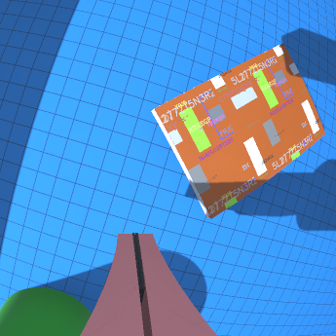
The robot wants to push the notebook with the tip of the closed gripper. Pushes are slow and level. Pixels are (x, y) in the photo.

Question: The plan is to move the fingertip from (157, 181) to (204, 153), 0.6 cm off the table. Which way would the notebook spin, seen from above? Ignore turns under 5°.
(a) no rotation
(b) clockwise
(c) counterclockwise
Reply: a
